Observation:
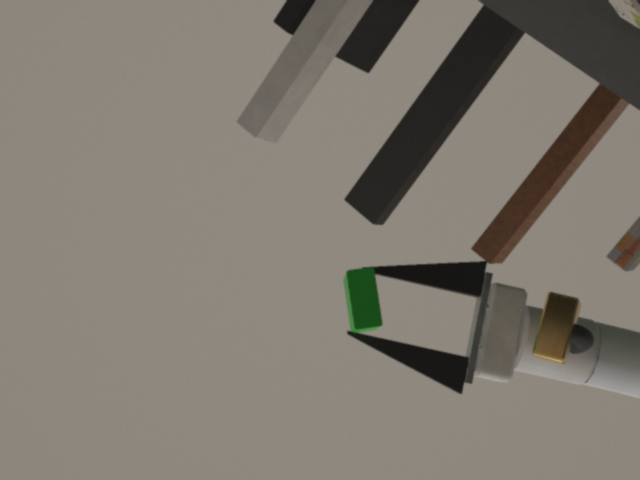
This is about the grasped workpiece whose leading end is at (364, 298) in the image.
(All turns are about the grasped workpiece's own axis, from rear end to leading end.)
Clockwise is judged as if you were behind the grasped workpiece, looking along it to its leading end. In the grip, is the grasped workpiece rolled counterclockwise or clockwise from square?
Clockwise

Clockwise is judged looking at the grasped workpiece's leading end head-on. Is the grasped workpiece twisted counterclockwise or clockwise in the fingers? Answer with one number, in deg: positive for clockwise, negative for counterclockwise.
-20
